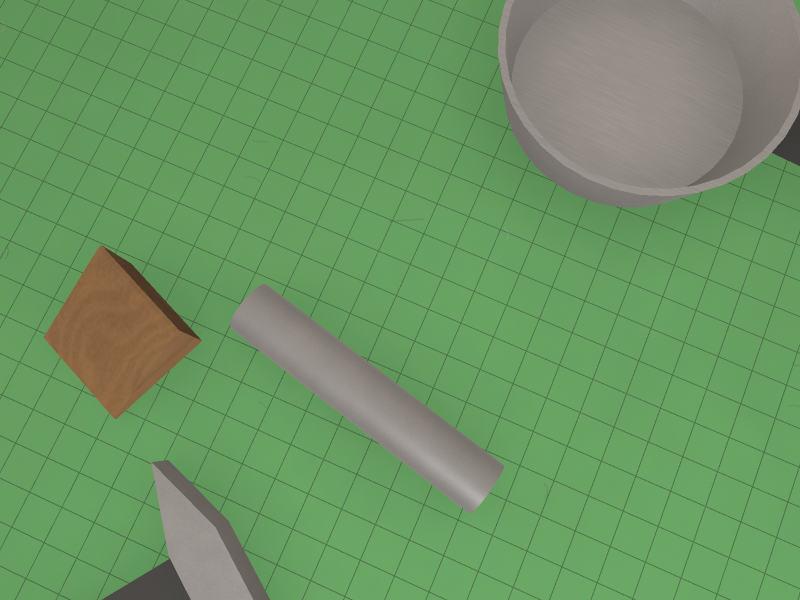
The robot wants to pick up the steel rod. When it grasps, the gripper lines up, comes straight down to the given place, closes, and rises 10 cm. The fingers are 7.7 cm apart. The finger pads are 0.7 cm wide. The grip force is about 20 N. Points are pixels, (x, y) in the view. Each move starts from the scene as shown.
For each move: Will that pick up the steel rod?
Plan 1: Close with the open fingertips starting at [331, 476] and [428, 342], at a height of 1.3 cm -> Yes
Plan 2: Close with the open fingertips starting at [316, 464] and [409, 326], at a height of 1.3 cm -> Yes
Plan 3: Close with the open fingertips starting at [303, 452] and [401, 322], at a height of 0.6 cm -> Yes
